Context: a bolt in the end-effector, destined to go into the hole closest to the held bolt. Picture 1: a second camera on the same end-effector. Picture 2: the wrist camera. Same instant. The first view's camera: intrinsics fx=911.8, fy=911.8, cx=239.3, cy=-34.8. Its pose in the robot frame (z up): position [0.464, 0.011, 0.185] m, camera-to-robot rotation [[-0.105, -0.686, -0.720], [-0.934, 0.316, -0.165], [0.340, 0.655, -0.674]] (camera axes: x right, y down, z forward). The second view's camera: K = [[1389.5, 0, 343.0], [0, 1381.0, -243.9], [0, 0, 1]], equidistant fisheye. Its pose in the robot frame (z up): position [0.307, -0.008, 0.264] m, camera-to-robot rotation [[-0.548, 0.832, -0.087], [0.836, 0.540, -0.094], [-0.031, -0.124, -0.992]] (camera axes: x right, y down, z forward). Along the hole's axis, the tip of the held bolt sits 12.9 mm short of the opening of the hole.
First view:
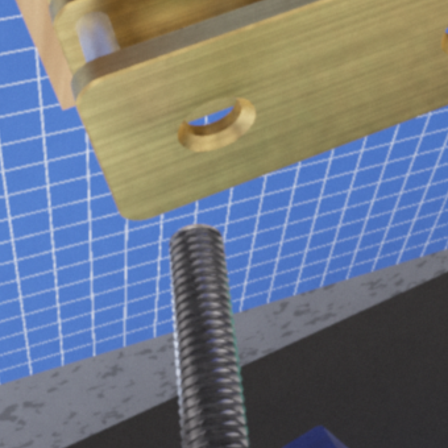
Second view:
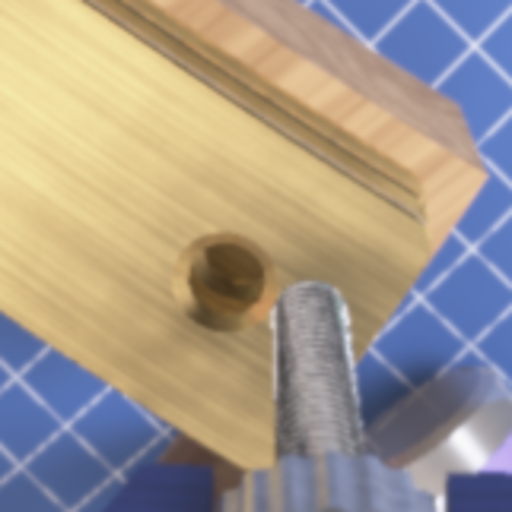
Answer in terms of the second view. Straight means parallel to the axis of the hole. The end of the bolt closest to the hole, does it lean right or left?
It leans left.
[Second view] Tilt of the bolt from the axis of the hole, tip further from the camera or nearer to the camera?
Nearer
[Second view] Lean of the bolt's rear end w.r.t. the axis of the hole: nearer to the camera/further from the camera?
Further
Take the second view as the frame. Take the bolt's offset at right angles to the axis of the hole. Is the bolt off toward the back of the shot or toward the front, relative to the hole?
Toward the front
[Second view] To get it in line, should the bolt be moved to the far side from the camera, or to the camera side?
To the far side from the camera, 4 mm.
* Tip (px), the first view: [195, 240]
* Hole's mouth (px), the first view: [216, 124]
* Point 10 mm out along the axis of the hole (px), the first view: [240, 180]
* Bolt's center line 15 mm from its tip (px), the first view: [205, 337]
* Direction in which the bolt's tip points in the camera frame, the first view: [-0.12, -0.58, 0.80]
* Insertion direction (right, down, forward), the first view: [-0.34, -0.66, 0.67]
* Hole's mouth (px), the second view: [224, 282]
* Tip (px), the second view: [310, 310]
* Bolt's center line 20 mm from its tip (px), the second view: [317, 416]
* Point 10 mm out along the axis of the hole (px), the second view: [214, 305]
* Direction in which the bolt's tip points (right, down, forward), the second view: [-0.05, -0.13, 0.99]
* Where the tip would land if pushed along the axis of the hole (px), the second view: [316, 280]
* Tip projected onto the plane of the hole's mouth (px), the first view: [169, 166]
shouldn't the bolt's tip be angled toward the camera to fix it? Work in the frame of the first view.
yes
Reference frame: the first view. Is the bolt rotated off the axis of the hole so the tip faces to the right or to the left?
Right
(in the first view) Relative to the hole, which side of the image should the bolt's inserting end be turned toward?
Left
